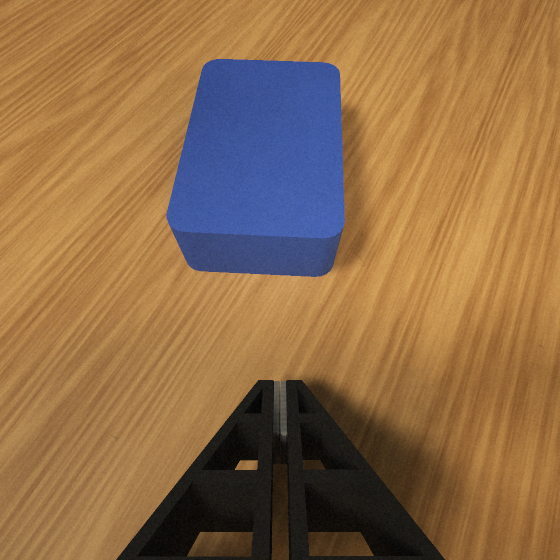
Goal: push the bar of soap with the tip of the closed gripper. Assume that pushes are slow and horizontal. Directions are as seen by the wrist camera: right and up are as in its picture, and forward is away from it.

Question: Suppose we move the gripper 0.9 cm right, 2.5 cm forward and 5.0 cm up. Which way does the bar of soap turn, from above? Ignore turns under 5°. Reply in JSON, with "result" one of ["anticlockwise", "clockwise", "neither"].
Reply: {"result": "anticlockwise"}
